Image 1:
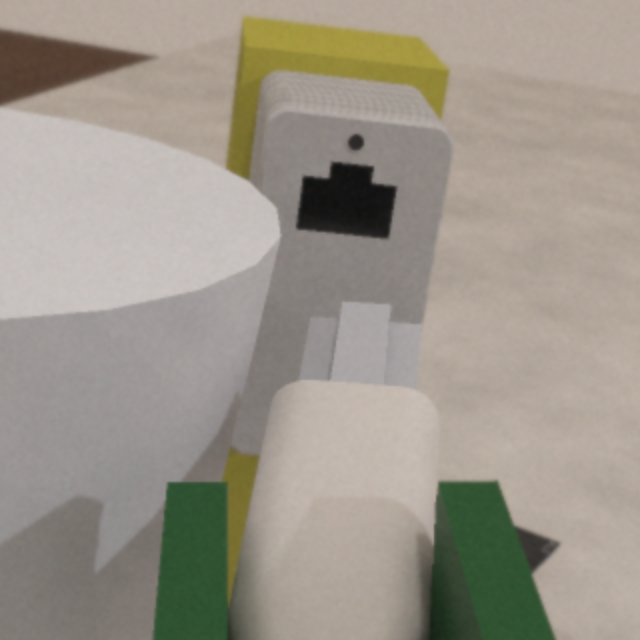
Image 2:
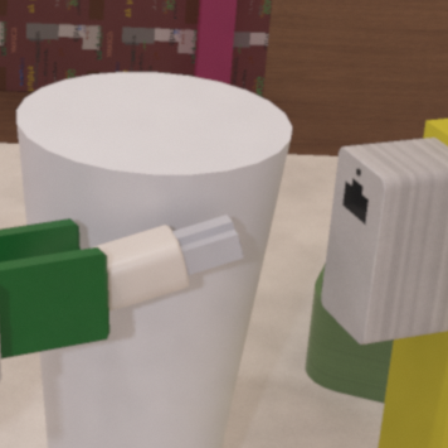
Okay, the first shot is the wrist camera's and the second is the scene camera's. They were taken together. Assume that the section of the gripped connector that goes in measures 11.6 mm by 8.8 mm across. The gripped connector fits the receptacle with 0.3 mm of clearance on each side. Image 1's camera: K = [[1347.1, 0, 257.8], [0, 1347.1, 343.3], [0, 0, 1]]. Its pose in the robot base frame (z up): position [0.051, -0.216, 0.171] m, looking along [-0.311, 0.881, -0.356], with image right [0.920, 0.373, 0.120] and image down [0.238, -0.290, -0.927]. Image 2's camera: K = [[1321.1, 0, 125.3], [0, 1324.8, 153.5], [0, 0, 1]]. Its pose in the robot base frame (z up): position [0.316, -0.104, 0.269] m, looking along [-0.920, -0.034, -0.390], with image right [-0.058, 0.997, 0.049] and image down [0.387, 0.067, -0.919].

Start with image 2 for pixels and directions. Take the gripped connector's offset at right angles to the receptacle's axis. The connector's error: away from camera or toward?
Away from the camera.
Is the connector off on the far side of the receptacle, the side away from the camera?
Yes
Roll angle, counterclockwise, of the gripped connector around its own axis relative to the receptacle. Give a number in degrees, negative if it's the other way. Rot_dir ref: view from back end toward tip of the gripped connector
+7
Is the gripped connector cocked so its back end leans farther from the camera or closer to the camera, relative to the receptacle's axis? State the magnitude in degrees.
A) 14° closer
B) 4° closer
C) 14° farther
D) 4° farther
C
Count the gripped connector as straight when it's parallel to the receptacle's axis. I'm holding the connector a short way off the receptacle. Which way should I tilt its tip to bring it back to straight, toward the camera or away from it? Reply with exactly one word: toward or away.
away
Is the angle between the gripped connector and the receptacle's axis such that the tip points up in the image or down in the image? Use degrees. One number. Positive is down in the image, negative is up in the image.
-10
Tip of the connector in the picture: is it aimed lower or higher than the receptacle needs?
higher
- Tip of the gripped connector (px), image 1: x=365, y=344
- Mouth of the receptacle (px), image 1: x=346, y=207
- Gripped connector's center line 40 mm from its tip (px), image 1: x=329, y=627
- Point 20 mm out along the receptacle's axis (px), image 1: x=360, y=254
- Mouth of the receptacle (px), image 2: x=355, y=202
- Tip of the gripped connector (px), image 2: x=235, y=237
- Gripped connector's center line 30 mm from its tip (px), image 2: x=121, y=272
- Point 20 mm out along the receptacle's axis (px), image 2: x=285, y=210
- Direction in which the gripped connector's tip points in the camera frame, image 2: [0.95, -0.29, 0.10]
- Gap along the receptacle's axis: 34 mm
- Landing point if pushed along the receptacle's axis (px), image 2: x=352, y=222
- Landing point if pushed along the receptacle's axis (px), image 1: x=340, y=250
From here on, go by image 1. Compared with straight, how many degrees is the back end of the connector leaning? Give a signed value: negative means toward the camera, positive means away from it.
+12°
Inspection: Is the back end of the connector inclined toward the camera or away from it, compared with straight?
The back end is inclined 12° away from the camera.
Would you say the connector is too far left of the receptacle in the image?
Yes
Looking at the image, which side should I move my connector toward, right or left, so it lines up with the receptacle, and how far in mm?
Right, 2 mm
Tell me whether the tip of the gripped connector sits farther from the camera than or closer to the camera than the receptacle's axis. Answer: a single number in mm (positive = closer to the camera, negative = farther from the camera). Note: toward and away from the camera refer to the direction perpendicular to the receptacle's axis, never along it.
-5
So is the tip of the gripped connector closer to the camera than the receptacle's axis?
No
